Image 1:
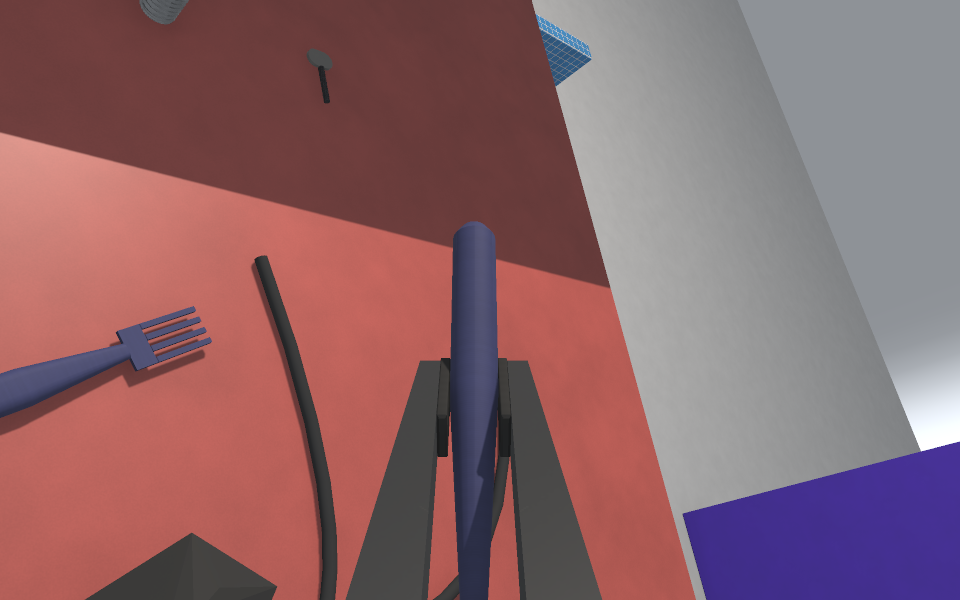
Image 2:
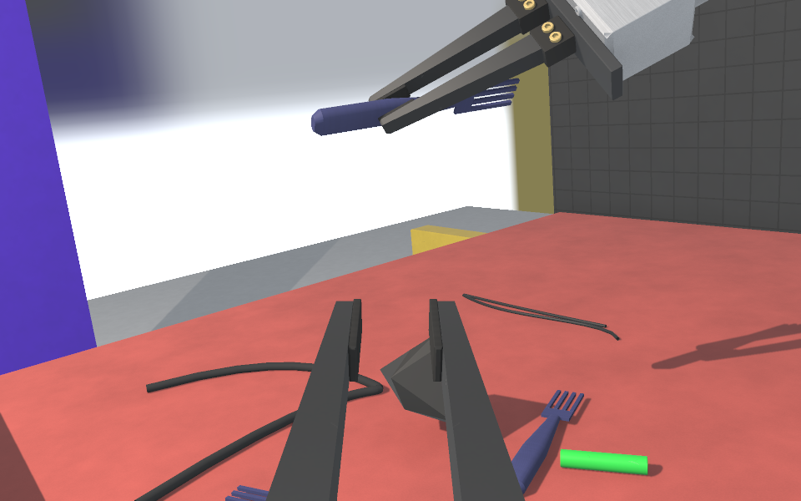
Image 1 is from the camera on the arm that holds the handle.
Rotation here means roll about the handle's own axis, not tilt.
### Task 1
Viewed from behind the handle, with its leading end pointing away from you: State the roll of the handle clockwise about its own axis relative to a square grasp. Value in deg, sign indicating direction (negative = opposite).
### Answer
1
